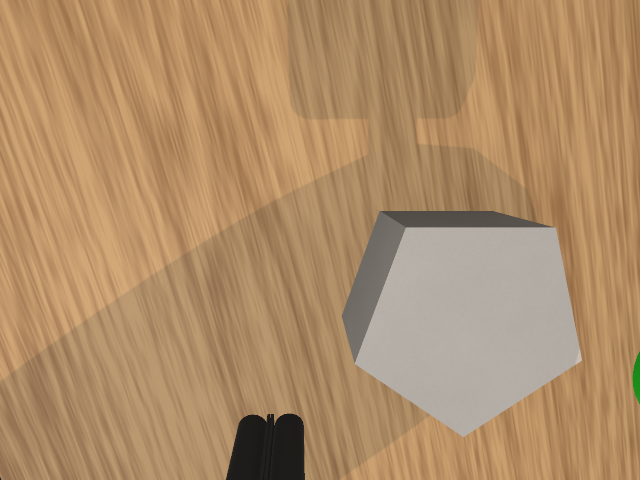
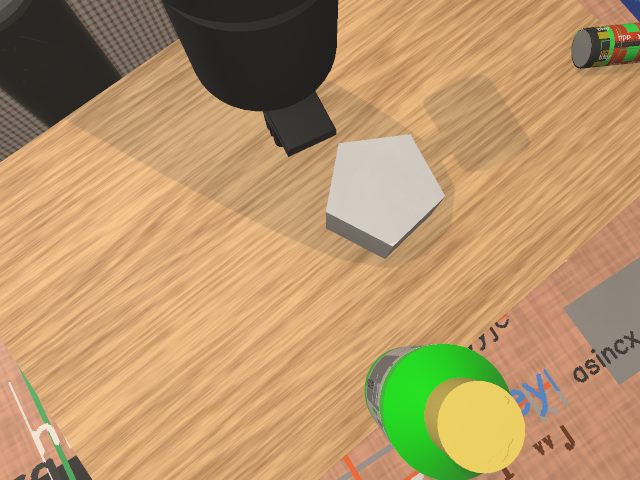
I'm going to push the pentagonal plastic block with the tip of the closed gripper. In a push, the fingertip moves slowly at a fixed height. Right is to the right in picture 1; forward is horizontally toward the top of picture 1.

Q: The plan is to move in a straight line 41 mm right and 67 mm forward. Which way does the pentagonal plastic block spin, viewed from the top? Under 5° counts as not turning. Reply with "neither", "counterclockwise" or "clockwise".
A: clockwise

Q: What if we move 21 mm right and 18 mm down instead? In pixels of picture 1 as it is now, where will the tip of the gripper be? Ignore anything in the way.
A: (332, 398)
